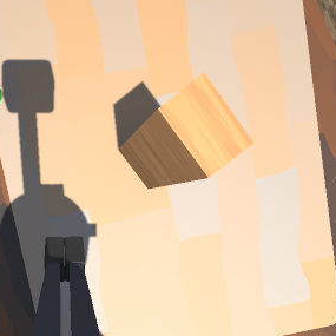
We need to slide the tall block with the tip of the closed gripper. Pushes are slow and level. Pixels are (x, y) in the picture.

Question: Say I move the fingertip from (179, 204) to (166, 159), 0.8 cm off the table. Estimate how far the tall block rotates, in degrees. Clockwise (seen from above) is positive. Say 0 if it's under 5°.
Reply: -19

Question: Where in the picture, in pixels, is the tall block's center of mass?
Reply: (168, 146)

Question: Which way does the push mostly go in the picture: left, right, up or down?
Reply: up
